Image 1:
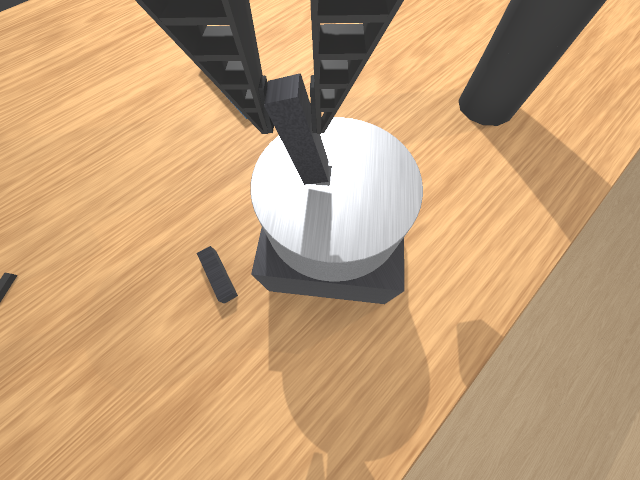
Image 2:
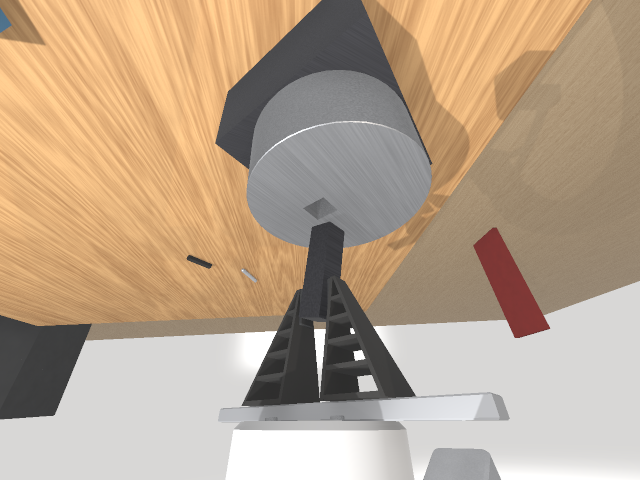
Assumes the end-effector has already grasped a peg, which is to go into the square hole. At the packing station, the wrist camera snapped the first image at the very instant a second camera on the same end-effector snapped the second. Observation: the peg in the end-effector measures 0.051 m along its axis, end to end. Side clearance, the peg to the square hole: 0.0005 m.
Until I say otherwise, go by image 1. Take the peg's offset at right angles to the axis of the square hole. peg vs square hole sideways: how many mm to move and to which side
1.2 mm, right

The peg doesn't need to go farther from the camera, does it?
Yes, it does.

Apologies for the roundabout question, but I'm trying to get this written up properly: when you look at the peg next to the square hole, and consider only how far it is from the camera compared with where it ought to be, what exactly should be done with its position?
Move it farther from the camera

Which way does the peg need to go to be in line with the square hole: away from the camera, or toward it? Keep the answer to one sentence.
It needs to go away from the camera.

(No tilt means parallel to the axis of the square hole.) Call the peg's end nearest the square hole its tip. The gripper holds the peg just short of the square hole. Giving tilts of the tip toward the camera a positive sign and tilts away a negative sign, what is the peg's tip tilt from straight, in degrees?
+2°

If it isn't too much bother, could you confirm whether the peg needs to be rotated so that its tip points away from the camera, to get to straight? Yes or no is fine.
Yes

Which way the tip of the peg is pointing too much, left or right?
It points too much to the right.

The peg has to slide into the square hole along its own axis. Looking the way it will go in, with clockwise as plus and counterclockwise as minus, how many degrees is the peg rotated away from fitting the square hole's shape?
-5°

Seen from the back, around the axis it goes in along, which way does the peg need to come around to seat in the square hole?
Clockwise
